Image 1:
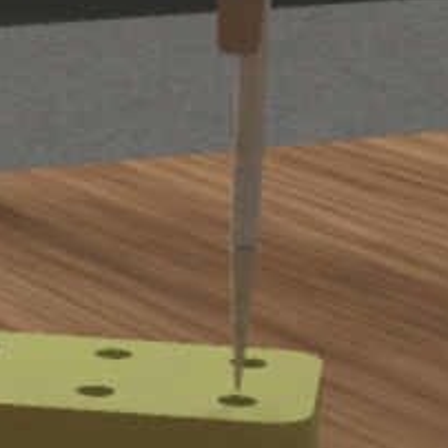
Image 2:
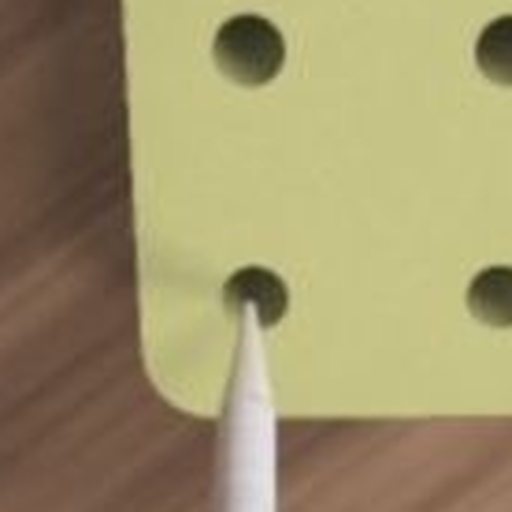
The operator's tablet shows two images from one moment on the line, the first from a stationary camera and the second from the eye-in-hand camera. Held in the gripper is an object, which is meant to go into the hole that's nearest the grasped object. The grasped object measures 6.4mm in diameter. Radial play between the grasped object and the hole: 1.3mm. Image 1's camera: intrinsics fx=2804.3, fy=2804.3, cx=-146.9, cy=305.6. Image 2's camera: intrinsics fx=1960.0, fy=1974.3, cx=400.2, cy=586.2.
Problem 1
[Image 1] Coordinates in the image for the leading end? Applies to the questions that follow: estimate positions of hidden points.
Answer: (237, 390)
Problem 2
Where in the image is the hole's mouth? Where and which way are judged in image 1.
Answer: (237, 400)
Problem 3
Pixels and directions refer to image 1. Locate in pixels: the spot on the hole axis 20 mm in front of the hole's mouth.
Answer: (241, 314)
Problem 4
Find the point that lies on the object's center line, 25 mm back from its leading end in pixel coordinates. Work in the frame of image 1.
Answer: (242, 282)
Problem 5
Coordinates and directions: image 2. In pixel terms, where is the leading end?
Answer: (249, 306)
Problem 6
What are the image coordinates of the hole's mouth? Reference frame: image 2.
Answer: (254, 298)
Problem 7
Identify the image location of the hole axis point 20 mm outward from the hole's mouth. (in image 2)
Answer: (253, 363)
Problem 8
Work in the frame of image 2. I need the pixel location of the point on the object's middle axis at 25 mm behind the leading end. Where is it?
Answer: (246, 389)
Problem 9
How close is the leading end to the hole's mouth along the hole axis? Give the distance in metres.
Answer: 0.0026 m
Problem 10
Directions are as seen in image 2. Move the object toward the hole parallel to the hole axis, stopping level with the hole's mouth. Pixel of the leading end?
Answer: (249, 298)
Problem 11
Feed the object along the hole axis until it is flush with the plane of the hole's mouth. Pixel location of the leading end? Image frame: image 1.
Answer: (237, 401)
